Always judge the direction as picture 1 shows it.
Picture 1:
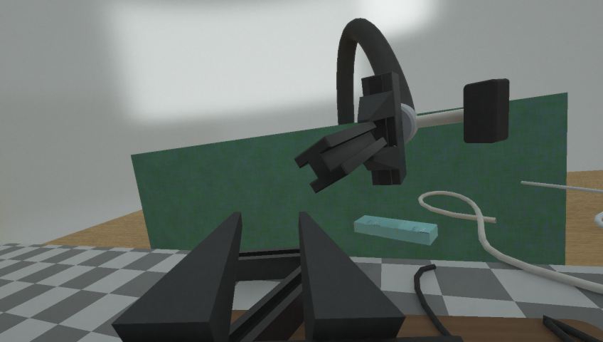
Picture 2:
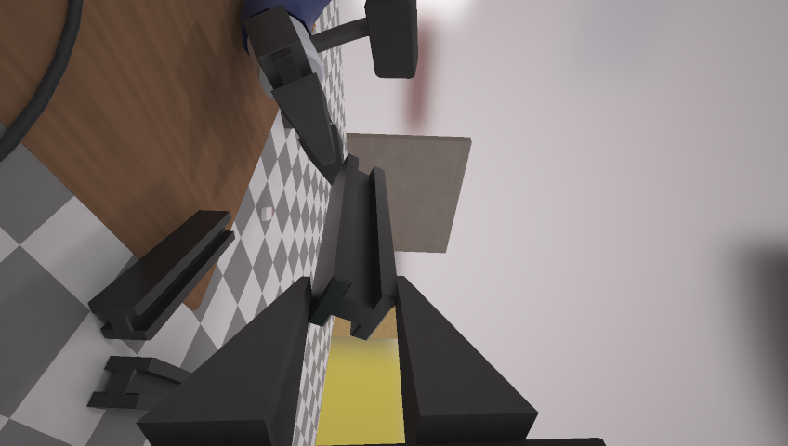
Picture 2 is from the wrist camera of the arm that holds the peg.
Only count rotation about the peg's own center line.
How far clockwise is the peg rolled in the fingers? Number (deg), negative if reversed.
-27
